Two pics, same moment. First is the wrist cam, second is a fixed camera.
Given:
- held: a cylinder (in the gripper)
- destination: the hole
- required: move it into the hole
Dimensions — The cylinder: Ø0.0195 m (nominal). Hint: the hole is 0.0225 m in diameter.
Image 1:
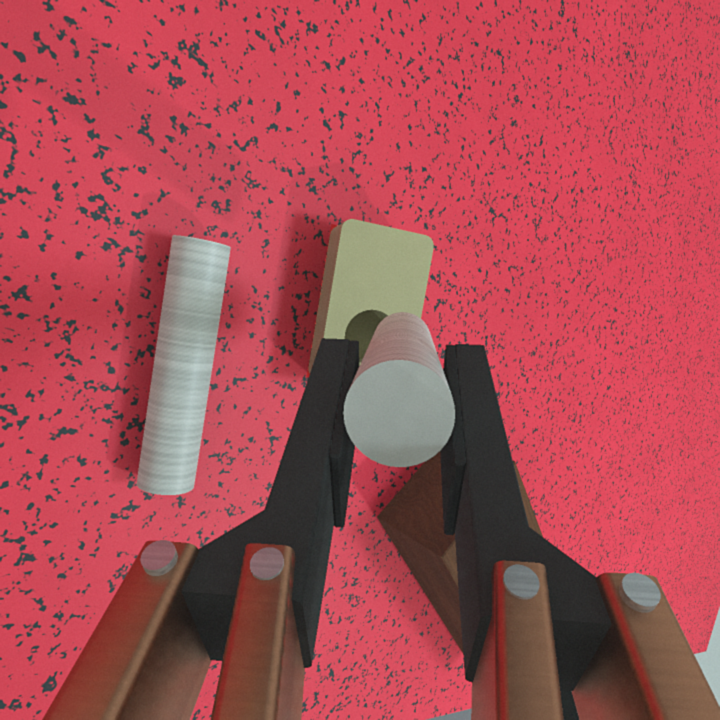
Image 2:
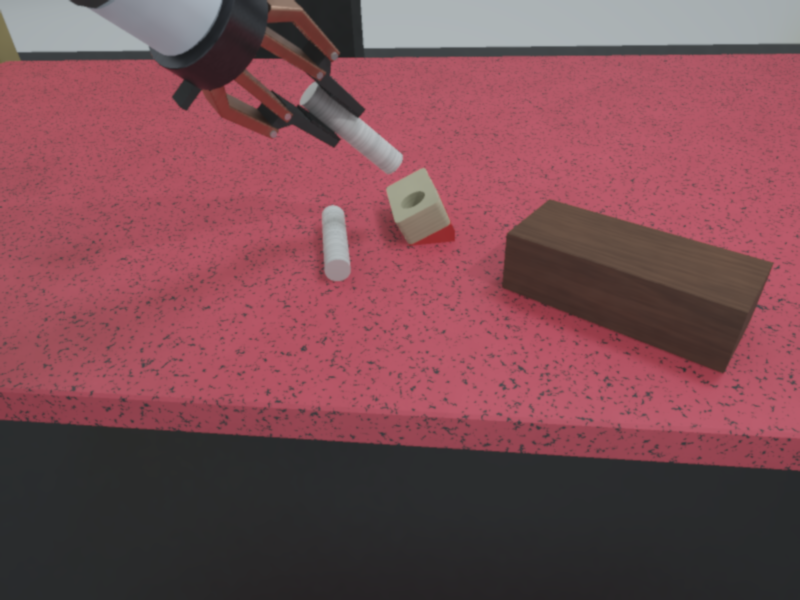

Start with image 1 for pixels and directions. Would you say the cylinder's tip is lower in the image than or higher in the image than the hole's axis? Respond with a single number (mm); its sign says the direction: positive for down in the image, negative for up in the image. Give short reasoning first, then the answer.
Tip at (402, 340), hole at (371, 337)
Gap along the axis ≈ 35.0 mm
Pushed straight in, it lands at (374, 332)
Its miss has a component of 5.5 px up in the image
Scale that way ≈ 2.46 px/mm
Offset = 5.5 / 2.46 = 2.2 mm
Final answer: -2.2

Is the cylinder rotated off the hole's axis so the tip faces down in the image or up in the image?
up

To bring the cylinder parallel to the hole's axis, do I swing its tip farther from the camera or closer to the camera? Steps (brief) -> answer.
Tip at (402, 340)
50 mm back along its center line: (400, 370)
If it were straight, that would be at (467, 359)
The difference has a component of 55.3 px closer to the camera
At about 3.73 px/mm, that's 55.3 / 3.73 = 14.8 mm
Its rear end leans asin(14.8 / 50) = 17° that way, so its tip points farther from the camera
Final answer: closer
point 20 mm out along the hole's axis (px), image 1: (386, 342)
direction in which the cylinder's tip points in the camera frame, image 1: [0.07, -0.18, 0.98]
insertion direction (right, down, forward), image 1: [-0.26, -0.12, 0.96]
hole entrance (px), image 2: (412, 199)
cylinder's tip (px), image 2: (393, 163)
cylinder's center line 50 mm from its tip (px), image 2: (347, 125)
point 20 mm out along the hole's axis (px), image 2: (401, 180)
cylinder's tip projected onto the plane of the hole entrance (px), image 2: (413, 198)

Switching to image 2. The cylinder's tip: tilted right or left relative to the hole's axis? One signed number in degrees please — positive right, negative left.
19

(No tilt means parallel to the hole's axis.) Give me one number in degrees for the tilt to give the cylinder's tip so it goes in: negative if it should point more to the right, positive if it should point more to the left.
+19°
